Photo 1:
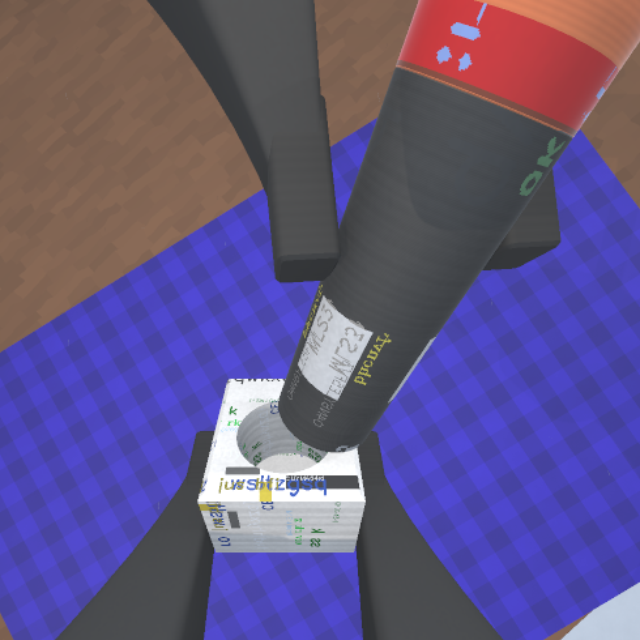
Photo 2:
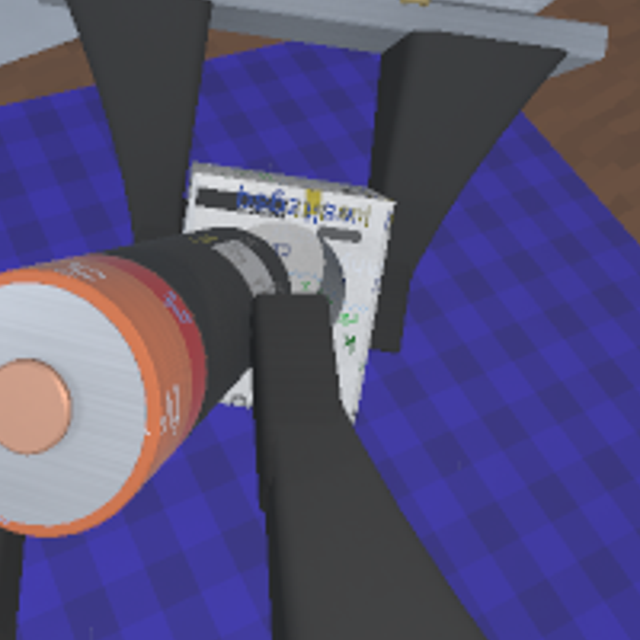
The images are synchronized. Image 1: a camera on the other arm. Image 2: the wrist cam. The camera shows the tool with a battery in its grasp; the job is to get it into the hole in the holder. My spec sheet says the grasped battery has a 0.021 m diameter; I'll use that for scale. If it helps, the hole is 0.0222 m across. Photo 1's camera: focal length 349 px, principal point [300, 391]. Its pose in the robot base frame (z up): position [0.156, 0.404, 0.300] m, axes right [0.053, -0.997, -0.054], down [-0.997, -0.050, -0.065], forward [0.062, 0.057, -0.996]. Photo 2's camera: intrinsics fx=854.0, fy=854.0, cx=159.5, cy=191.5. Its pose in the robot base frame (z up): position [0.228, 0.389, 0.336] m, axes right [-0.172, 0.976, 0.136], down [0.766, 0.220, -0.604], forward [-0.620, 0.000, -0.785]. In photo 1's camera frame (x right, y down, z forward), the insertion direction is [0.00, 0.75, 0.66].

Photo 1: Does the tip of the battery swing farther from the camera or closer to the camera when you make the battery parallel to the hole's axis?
closer

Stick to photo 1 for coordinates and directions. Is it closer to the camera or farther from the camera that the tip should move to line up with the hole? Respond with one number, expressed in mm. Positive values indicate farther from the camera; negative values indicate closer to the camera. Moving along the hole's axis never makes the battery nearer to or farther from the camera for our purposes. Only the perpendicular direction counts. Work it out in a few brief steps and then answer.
Photo 1: tip at [324, 413], hole at [285, 433]
Photo 2: tip at [225, 293], hole at [277, 289]
Let g be the gap along the axis, d the offset away from photo 1's camera, and s the offset to the right in photo 1
s ≈ 8.7 mm
In photo 1 it looks 3.9 mm out along the axis: 0.67 g + 0.74 d - 0.06 s = 3.9
In photo 2 it looks -7.5 mm across the axis (right is positive): -0.58 d - 0.82 s = -7.5
Solving: g = 5.9 mm, d = 0.6 mm
=> -0.6

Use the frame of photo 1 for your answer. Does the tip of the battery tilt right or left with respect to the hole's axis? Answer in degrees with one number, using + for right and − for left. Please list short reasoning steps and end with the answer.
Tip at [324, 413]
50 mm back along its center line: [455, 153]
If it were straight, that would be at [342, 130]
The difference has a component of 112.3 px right
At about 8.09 px/mm, that's 112.3 / 8.09 = 13.9 mm
Its rear end leans asin(13.9 / 50) = 16° that way, so its tip points left
=> -16

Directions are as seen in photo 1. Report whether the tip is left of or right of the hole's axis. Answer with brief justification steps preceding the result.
Tip at [324, 413], hole at [285, 433]
Gap along the axis ≈ 5.7 mm
Pushed straight in, it lands at [323, 430]
Its miss has a component of 37.8 px right
Scale that way ≈ 4.35 px/mm
Offset = 37.8 / 4.35 = 8.7 mm
=> right

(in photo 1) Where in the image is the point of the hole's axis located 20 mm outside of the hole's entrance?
[282, 362]

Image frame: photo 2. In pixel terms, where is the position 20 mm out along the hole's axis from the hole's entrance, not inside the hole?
[293, 322]

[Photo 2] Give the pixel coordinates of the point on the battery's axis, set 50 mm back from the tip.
[117, 354]

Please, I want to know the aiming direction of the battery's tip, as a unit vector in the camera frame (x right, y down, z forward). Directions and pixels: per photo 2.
[0.29, -0.01, 0.96]

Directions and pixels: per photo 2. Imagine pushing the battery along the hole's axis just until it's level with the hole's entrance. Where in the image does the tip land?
[223, 285]

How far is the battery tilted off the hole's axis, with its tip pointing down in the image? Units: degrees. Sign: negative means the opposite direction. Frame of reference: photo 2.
6

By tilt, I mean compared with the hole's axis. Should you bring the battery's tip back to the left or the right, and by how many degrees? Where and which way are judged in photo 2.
The left, 15°

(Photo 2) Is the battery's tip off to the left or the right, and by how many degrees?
The right, 15°

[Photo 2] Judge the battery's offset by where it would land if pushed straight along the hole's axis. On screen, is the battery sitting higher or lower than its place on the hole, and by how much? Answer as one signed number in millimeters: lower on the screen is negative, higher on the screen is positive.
+0.6 mm
